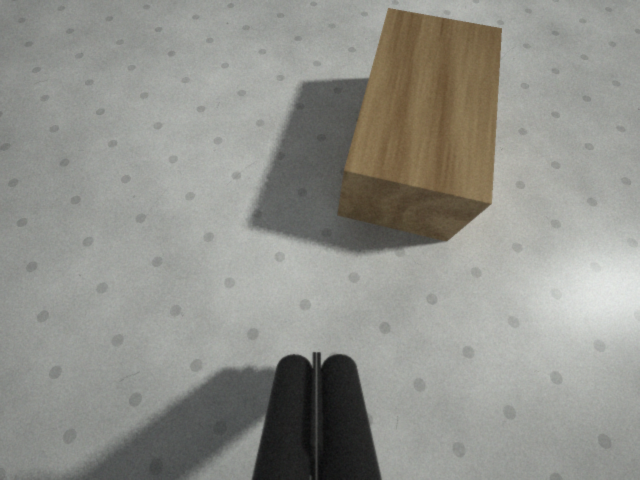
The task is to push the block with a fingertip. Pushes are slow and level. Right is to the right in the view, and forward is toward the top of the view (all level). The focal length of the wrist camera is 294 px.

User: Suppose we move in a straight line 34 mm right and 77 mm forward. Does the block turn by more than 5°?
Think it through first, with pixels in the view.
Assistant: The push goes from (316, 370) to (397, 175).
In the view, it goes mostly up.
The center of mass is at (417, 124).
The push's line passes through the center of mass.
Pushing up, through the center of mass, slides it with almost no turn.
Answer: No
